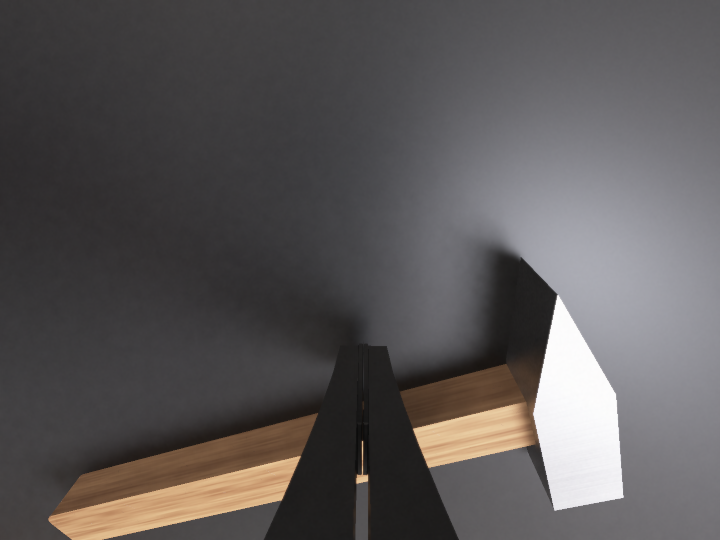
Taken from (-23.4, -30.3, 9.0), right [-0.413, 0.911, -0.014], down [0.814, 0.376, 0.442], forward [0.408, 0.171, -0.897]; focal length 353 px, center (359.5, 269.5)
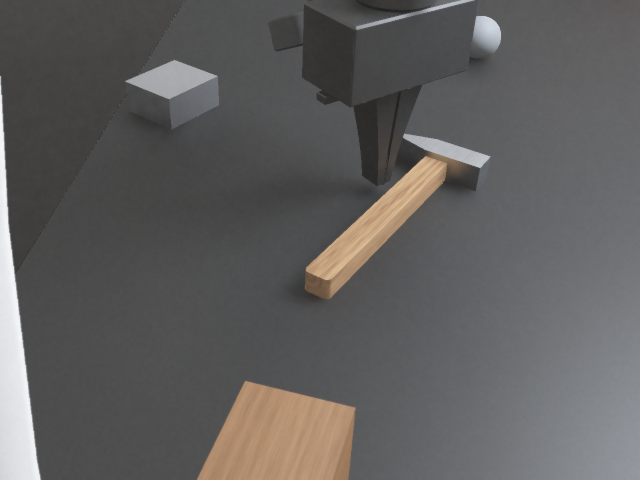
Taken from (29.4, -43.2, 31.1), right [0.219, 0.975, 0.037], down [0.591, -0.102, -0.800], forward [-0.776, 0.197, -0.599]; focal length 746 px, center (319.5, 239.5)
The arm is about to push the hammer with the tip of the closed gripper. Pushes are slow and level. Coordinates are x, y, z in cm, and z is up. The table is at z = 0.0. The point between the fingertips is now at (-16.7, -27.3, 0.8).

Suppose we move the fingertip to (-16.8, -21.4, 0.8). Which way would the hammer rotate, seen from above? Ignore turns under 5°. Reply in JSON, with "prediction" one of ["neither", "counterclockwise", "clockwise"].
{"prediction": "counterclockwise"}
